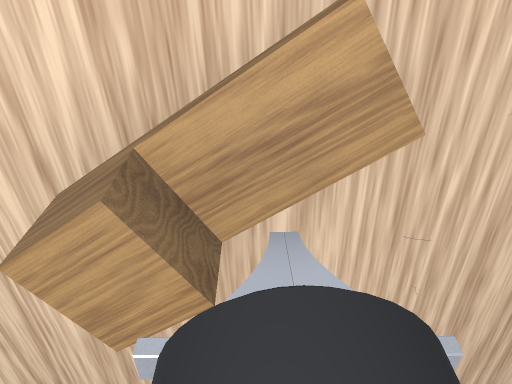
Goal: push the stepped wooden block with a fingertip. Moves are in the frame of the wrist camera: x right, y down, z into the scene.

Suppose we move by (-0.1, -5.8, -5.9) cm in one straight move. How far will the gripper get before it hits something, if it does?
All the way

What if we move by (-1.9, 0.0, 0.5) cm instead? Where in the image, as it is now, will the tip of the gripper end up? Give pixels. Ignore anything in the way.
(235, 234)
